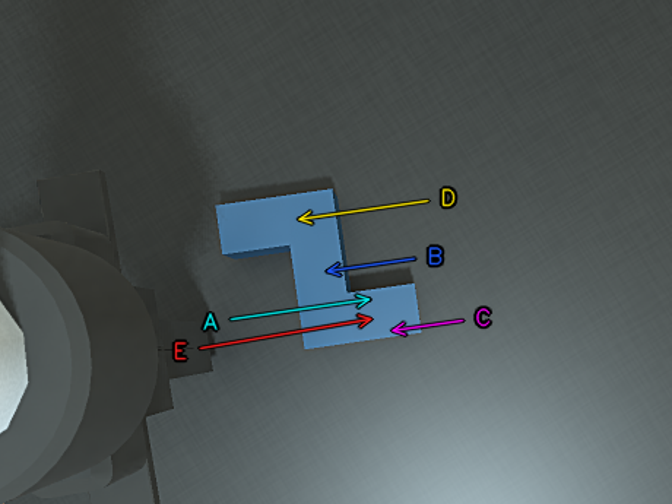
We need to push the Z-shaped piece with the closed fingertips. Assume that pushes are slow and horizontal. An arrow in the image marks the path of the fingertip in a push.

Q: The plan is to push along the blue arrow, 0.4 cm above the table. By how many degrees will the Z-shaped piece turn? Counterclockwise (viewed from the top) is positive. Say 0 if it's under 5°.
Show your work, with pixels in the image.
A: The push goes from (414, 258) to (327, 271).
In the image, it goes mostly left.
The center of mass is at (321, 271).
The push's line passes through the center of mass.
Pushing left, through the center of mass, slides it with almost no turn.
Answer: 0
